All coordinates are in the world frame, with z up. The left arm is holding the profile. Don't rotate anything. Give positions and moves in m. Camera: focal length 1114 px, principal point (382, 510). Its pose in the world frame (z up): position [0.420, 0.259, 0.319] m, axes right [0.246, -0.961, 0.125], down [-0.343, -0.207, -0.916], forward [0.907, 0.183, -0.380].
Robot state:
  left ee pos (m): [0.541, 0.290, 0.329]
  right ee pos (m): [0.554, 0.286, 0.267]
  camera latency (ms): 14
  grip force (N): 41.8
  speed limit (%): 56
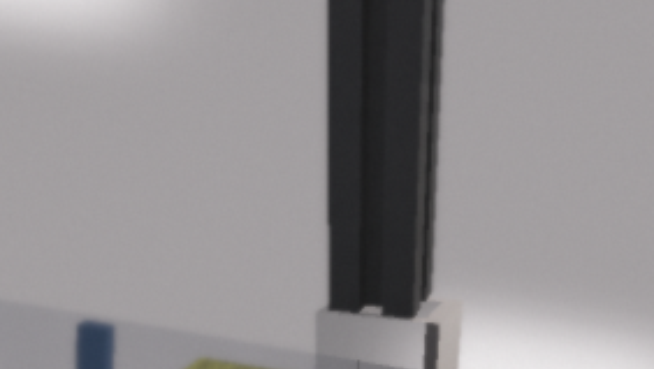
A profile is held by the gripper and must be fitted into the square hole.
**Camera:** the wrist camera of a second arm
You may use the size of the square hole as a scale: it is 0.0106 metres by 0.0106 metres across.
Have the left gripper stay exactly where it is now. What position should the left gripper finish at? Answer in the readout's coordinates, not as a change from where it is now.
[0.541, 0.290, 0.329]
